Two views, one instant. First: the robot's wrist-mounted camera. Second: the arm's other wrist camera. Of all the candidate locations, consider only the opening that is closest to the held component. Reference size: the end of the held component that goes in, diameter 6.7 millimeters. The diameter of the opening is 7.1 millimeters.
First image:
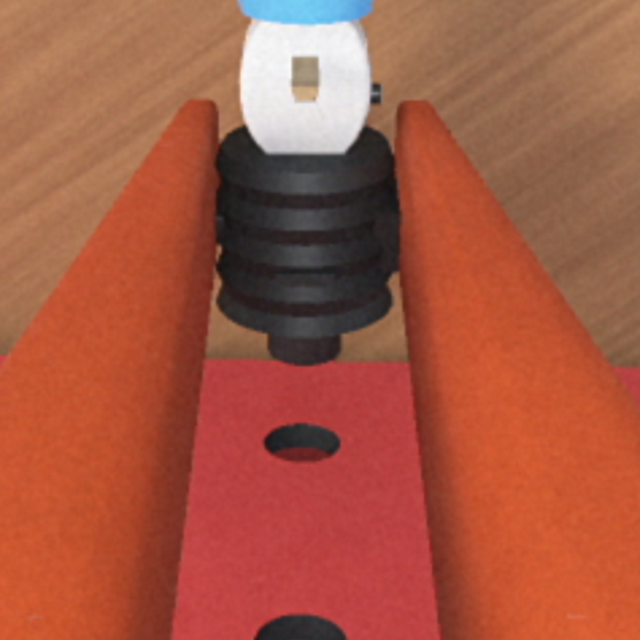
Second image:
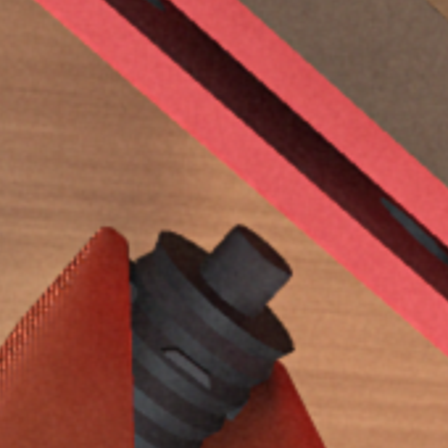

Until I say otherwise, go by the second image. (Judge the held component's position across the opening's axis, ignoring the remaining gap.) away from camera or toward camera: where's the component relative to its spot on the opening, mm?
toward camera, 1.4 mm
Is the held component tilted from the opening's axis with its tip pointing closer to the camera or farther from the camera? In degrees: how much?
1.0 degrees closer
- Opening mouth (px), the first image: (302, 442)
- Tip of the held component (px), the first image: (304, 349)
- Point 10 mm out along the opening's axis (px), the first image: (304, 344)
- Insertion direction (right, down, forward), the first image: [-0.03, 0.94, 0.34]
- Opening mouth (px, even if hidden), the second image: (344, 158)
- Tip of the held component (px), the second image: (265, 249)
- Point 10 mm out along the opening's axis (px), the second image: (265, 242)
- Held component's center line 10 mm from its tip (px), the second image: (190, 332)
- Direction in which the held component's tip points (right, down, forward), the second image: [0.65, -0.72, -0.24]
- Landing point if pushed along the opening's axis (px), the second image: (346, 162)
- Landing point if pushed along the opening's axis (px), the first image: (302, 450)
